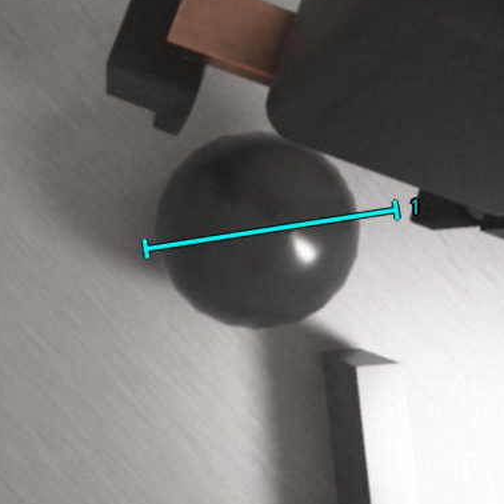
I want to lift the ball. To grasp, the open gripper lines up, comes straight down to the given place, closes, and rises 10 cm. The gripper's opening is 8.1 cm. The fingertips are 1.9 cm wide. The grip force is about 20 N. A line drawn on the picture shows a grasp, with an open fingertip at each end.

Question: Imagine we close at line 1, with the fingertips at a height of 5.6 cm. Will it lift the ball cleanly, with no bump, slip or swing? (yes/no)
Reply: no
